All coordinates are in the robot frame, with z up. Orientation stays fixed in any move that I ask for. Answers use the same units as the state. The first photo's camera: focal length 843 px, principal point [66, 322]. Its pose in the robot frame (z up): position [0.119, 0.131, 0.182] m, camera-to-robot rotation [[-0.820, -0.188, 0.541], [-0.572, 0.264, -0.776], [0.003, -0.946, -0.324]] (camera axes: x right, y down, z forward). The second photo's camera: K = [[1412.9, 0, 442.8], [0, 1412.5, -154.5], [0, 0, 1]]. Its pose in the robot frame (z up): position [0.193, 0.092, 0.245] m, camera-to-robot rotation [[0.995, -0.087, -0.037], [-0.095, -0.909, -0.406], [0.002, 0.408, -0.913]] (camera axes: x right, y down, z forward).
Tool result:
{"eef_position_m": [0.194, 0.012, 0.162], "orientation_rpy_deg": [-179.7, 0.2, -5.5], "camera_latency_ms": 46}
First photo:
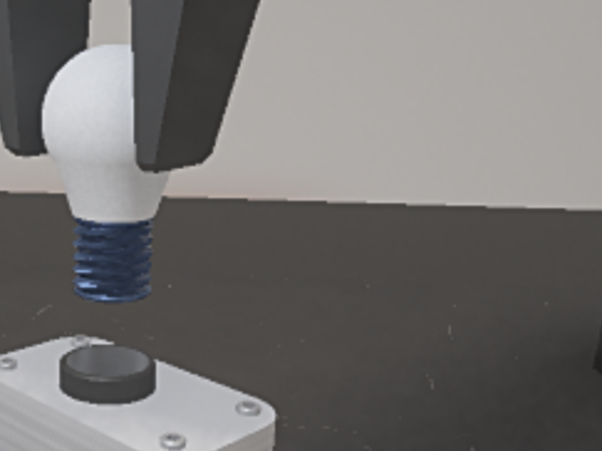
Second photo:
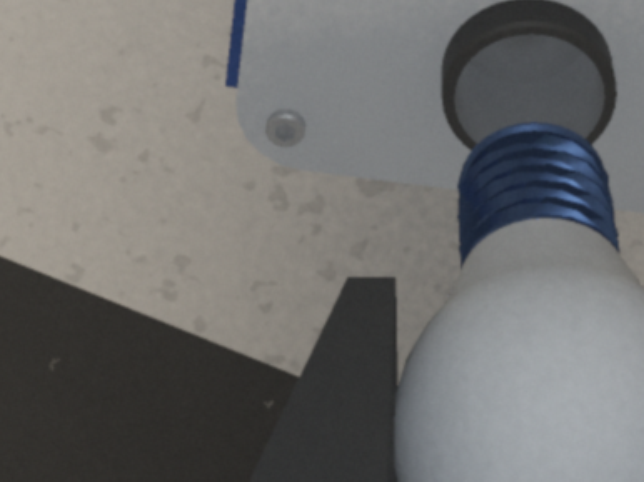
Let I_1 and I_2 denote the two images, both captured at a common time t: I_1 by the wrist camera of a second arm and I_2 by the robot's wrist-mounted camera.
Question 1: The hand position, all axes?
[0.194, 0.012, 0.162]
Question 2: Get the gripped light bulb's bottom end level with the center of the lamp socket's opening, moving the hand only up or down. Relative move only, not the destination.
[0.000, 0.000, -0.013]
